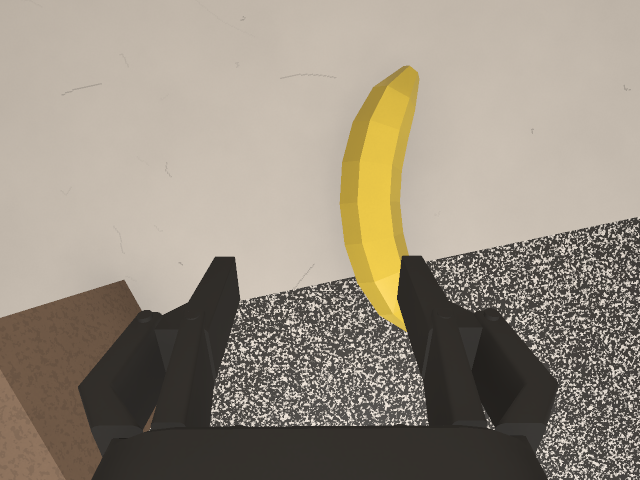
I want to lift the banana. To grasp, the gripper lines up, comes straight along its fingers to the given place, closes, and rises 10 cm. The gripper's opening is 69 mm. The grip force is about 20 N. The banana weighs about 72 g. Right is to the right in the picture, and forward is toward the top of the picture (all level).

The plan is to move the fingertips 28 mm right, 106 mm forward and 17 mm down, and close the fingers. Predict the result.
The fingers miss it, and close on air.

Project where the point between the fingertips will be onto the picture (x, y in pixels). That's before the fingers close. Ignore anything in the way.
(380, 42)

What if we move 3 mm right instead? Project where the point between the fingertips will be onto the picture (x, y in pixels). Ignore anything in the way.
(324, 278)

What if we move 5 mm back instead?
(318, 290)
